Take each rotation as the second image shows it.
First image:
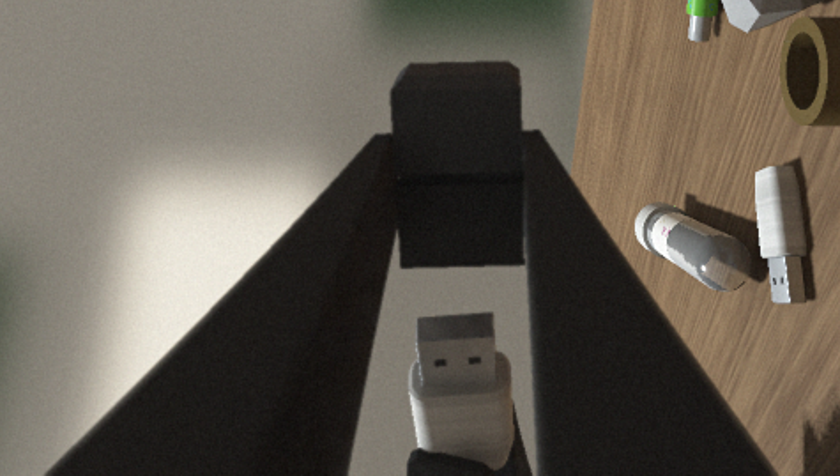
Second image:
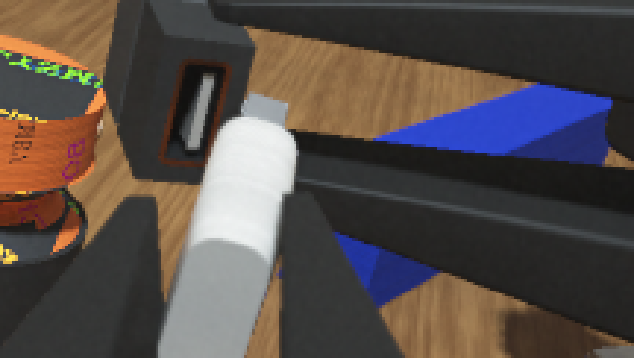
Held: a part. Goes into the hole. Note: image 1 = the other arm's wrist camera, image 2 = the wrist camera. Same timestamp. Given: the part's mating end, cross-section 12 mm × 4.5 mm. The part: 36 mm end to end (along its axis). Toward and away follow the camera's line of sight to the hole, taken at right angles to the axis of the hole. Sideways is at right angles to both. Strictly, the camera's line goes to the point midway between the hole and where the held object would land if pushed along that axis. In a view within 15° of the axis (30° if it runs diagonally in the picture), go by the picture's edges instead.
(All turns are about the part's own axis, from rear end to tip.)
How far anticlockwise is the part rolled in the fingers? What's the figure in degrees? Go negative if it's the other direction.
-18.1
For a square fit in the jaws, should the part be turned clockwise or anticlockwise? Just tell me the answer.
Anticlockwise
